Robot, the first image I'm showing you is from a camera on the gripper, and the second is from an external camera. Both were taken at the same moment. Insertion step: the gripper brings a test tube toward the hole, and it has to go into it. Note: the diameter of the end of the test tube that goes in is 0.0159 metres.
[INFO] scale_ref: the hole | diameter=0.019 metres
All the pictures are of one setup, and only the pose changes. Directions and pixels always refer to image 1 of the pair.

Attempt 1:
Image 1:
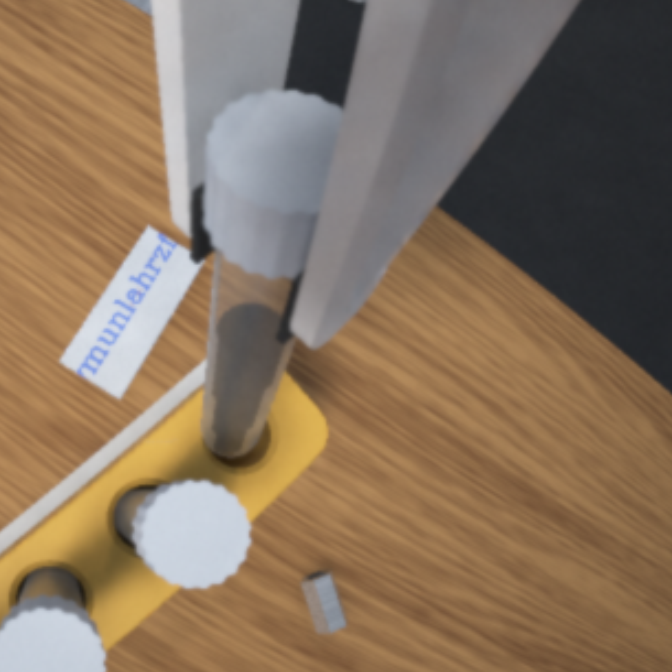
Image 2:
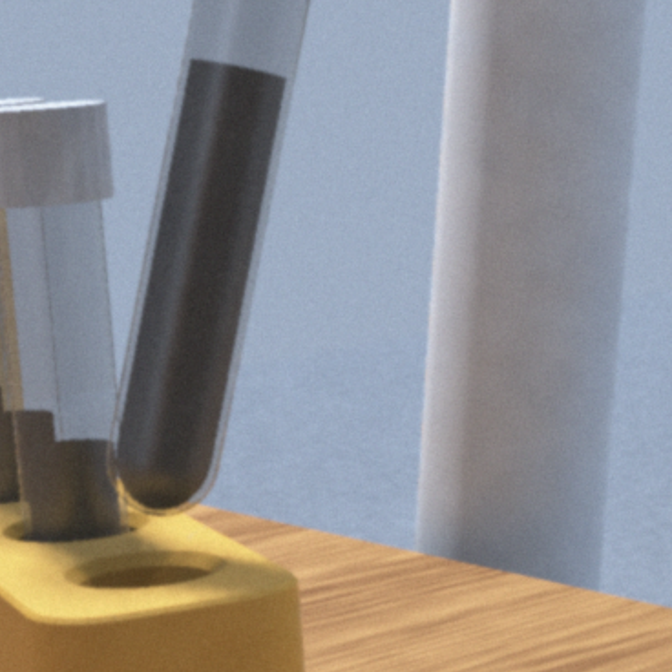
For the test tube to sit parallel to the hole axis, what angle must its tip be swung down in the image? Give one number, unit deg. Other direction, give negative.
-15
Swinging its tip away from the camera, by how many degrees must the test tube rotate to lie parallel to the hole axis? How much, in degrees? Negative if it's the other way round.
-6
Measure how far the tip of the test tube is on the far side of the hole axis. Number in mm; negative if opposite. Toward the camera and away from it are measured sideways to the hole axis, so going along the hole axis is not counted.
-5.1
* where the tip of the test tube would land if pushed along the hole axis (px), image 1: [223, 437]
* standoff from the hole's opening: 6.6 mm

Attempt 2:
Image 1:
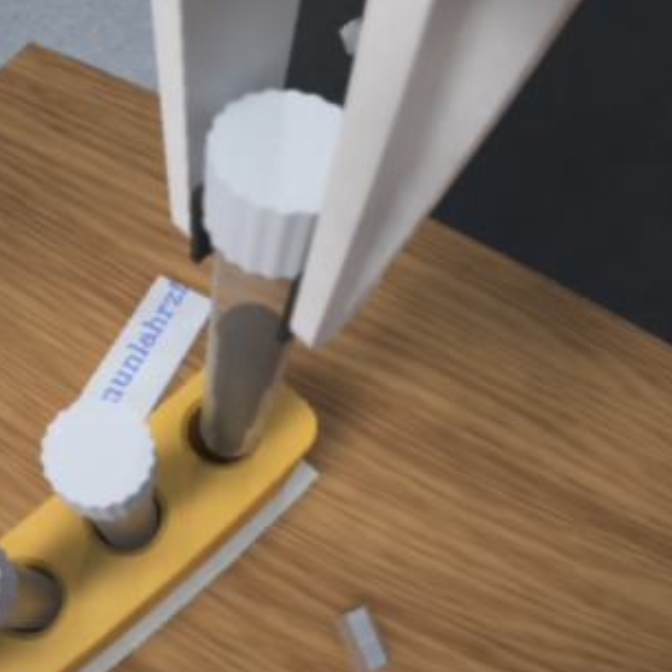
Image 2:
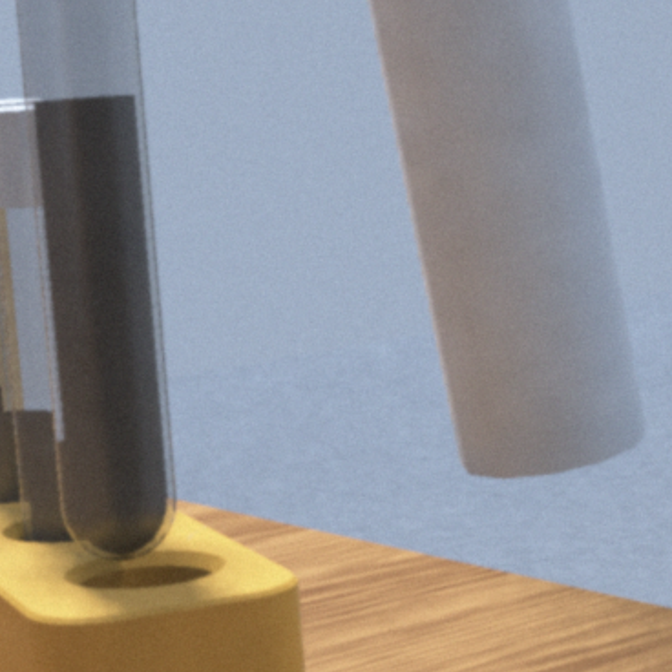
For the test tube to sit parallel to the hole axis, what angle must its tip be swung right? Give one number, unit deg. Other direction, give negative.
0
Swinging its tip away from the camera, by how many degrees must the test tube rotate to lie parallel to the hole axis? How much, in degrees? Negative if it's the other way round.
0
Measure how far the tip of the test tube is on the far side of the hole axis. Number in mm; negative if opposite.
-1.7
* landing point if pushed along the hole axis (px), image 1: [228, 437]
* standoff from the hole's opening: 1.9 mm

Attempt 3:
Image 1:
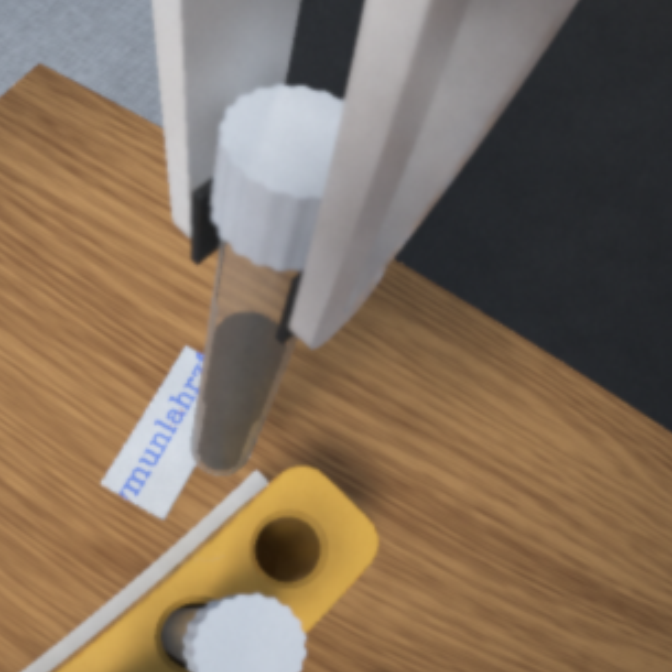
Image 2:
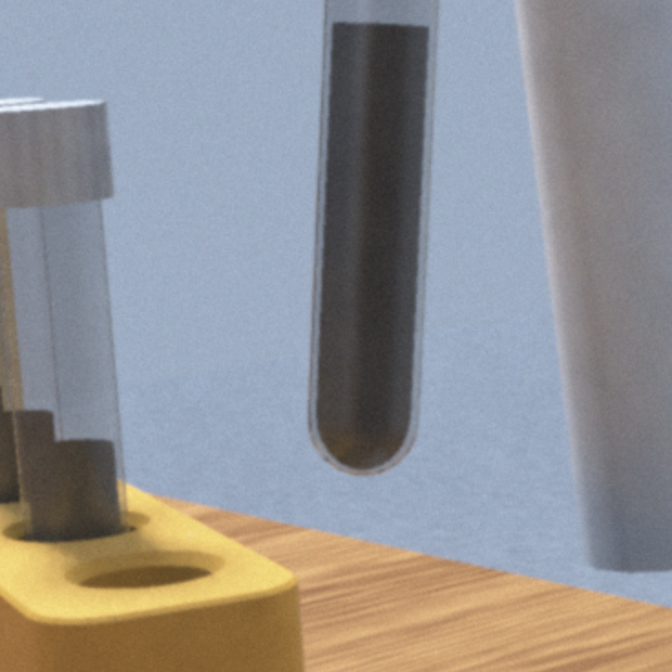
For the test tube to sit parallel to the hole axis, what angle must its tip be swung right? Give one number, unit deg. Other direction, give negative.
-4
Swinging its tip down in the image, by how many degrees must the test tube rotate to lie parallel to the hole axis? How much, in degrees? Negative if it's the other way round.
-5
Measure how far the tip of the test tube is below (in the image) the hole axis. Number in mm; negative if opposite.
-24.8
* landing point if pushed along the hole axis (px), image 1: [212, 462]
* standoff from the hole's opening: 9.2 mm
